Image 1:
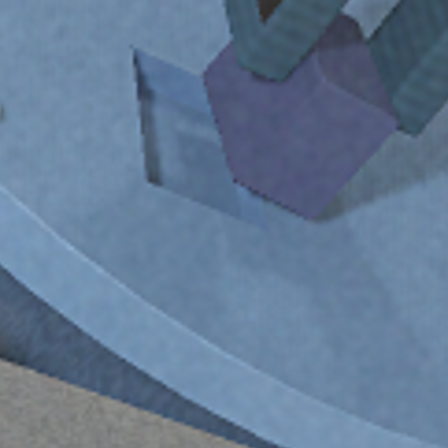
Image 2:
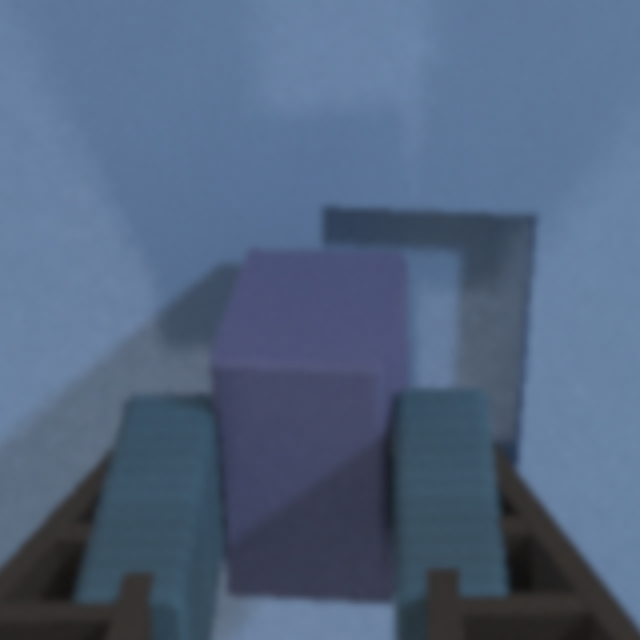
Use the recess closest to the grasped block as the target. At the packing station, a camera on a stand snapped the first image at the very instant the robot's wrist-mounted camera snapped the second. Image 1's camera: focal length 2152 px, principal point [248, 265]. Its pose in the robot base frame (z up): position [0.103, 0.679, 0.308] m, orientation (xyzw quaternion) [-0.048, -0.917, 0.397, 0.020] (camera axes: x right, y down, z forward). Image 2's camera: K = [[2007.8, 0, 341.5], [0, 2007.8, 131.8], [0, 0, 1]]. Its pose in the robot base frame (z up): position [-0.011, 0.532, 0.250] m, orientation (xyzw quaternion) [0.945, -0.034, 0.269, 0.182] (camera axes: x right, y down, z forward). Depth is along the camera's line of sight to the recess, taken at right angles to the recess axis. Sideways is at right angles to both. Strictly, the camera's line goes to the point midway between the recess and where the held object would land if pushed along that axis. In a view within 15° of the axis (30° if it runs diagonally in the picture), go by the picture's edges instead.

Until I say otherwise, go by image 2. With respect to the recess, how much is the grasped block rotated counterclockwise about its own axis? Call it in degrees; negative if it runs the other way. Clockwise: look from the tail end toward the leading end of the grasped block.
3.8
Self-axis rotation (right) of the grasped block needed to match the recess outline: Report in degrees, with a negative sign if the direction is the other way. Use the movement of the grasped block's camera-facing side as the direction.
3.8
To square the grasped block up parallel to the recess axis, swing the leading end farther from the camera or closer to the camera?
farther
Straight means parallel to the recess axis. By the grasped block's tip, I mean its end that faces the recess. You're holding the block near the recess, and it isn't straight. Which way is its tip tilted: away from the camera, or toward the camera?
toward
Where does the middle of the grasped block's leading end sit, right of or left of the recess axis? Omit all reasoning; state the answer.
left
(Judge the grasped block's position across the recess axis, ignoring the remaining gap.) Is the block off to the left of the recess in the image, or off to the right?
It's off to the left.
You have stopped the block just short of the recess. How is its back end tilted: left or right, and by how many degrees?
Left, 6.2°
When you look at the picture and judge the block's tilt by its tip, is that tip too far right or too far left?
The tip is too far right.
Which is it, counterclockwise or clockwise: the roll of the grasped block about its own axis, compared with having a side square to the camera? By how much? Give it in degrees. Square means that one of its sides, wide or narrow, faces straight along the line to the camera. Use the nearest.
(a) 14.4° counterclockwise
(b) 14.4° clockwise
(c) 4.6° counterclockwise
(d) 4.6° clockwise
a
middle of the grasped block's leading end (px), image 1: [253, 148]
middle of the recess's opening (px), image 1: [198, 137]
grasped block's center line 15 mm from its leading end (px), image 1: [319, 74]
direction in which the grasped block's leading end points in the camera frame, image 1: [-0.61, 0.66, 0.43]
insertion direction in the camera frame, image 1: [-0.53, 0.65, 0.54]
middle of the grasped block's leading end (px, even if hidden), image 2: [333, 363]
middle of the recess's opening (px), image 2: [422, 355]
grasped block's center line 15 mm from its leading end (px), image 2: [310, 454]
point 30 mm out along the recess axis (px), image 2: [428, 530]
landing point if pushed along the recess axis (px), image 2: [333, 355]
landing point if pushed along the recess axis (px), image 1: [247, 156]
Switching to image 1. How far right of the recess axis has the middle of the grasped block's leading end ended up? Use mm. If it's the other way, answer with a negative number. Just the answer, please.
7
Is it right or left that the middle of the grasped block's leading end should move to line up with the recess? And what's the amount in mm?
7 mm left
